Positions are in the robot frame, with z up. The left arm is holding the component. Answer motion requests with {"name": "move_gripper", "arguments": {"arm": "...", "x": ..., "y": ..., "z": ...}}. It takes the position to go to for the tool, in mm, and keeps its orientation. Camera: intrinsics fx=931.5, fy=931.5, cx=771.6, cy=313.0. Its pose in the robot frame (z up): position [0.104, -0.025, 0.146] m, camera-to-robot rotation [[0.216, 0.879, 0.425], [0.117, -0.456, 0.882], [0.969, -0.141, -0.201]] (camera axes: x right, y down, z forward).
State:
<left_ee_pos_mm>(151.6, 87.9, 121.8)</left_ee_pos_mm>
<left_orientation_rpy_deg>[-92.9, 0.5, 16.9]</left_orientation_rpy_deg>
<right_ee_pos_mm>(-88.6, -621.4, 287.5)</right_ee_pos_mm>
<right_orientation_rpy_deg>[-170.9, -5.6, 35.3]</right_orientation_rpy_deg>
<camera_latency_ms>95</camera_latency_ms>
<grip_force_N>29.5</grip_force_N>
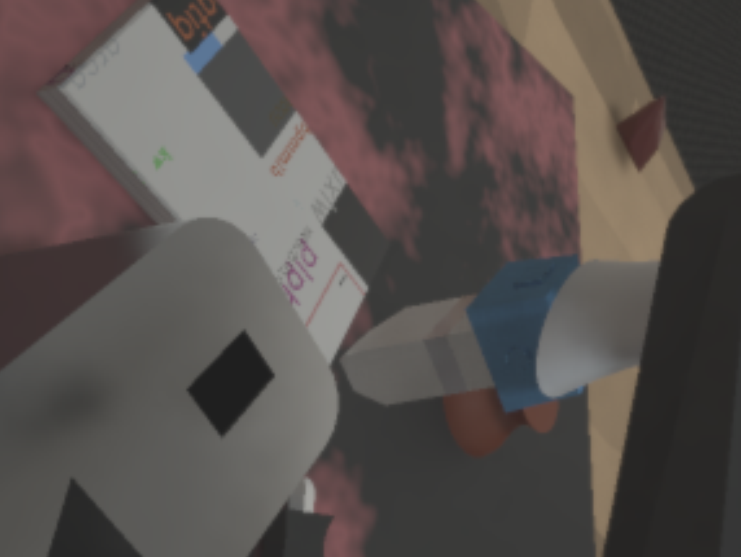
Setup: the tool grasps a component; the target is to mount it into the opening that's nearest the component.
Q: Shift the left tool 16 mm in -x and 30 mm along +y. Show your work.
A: Now at (151.6, 87.9, 121.8)
Move by (-16.0, 30.0, 0.0)
x: 151.6 - 16.0 = 135.6
y: 87.9 + 30.0 = 117.9
z: 121.8 + 0.0 = 121.8
So: {"name": "move_gripper", "arguments": {"arm": "left", "x": 135.6, "y": 117.9, "z": 121.8}}
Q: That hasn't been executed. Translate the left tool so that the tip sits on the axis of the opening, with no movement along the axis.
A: {"name": "move_gripper", "arguments": {"arm": "left", "x": 153.2, "y": 90.6, "z": 121.8}}
